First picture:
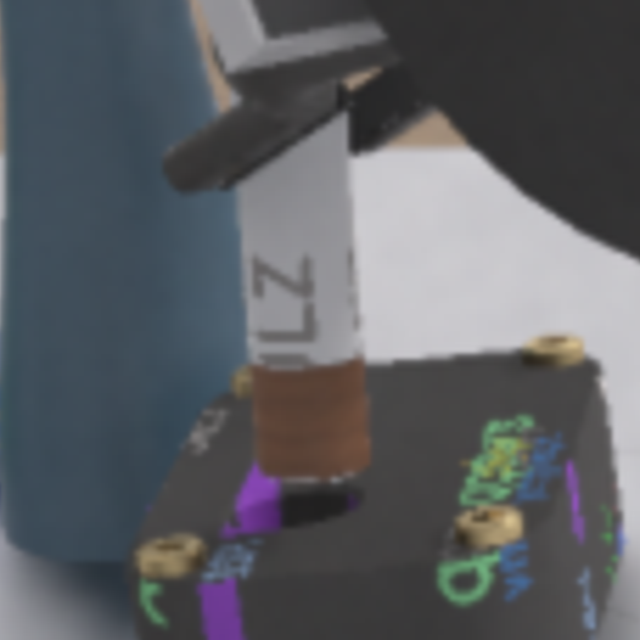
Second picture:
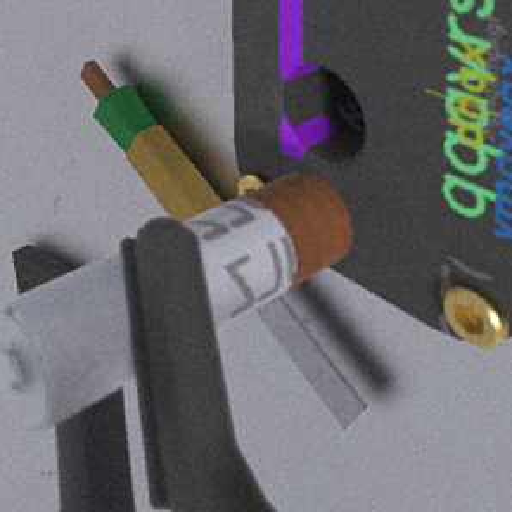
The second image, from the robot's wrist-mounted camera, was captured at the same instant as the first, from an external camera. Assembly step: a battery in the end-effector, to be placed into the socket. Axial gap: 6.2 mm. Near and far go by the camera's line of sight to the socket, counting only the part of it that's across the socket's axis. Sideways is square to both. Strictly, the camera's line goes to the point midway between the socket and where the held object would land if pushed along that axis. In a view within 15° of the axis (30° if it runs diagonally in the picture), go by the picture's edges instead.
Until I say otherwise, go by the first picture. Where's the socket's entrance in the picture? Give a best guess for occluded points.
[292, 505]
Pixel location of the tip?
[314, 469]
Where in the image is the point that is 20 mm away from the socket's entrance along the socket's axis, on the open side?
[262, 303]
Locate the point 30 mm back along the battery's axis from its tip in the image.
[292, 151]
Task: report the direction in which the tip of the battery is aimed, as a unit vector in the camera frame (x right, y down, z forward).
[0.06, 0.98, 0.17]
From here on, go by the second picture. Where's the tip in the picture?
[314, 215]
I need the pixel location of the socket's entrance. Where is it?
[318, 114]
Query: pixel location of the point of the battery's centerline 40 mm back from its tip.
[49, 351]
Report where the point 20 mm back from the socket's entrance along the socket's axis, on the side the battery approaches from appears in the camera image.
[202, 165]
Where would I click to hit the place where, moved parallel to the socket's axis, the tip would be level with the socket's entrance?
[347, 198]
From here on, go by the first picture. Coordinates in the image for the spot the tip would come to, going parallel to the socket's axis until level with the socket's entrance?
[323, 532]
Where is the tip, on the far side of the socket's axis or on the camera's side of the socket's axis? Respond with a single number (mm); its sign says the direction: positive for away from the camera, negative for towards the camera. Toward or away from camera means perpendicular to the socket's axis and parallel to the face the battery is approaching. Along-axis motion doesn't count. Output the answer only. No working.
-10.0
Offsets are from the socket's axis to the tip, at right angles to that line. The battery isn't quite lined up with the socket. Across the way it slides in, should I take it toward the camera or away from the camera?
away
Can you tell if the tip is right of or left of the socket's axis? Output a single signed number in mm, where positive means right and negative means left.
2.5
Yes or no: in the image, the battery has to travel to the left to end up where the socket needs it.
Yes
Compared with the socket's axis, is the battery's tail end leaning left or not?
No
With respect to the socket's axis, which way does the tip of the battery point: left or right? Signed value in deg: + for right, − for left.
-4
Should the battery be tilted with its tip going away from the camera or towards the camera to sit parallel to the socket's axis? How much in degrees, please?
Away, 3°
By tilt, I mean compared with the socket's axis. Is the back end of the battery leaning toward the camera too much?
No
